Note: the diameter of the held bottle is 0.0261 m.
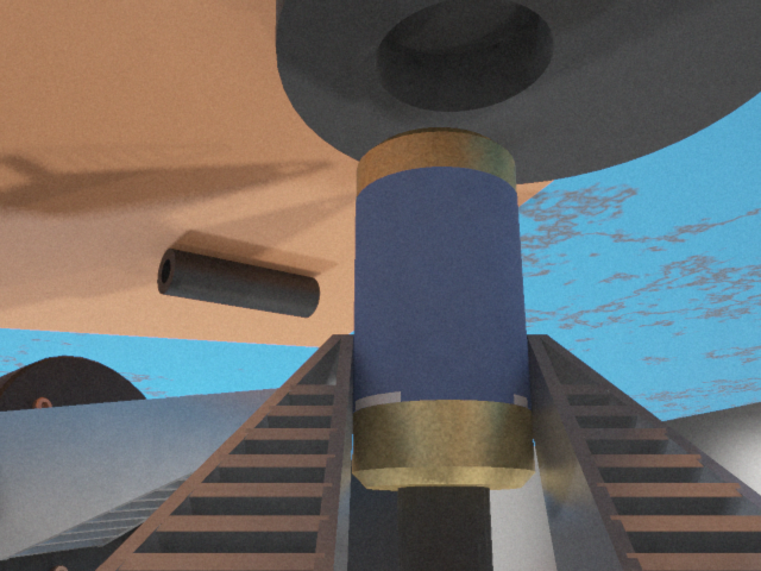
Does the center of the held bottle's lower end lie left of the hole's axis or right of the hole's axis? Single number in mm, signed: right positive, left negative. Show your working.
Leading end at [434, 162], hole at [463, 61]
Gap along the axis ≈ 17.5 mm
Pushed straight in, it lands at [427, 73]
Its miss has a component of 36.5 px left
Scale that way ≈ 5.85 px/mm
Offset = 36.5 / 5.85 = 6.2 mm
Answer: -6.2
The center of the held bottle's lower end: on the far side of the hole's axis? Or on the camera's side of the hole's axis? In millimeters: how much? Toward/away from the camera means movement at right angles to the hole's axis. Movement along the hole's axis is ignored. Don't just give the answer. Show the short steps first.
Leading end at [434, 162], hole at [463, 61]
Gap along the axis ≈ 17.5 mm
Pushed straight in, it lands at [427, 73]
Its miss has a component of 7.7 px away from the camera
Scale that way ≈ 3.59 px/mm
Offset = 7.7 / 3.59 = 2.1 mm
Answer: Far side, 2.1 mm
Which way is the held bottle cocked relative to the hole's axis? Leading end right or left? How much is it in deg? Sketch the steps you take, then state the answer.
Leading end at [434, 162]
50 mm back along its center line: [442, 473]
If it were straight, that would be at [459, 473]
The difference has a component of 16.6 px left
At about 7.01 px/mm, that's 16.6 / 7.01 = 2.4 mm
Its tail end leans asin(2.4 / 50) = 3° that way, so its leading end points right
Answer: Right, 3°
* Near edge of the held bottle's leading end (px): [429, 127]
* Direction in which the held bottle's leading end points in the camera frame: [0.00, -0.95, 0.32]
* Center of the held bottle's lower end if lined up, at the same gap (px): [472, 151]
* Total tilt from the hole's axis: 3°
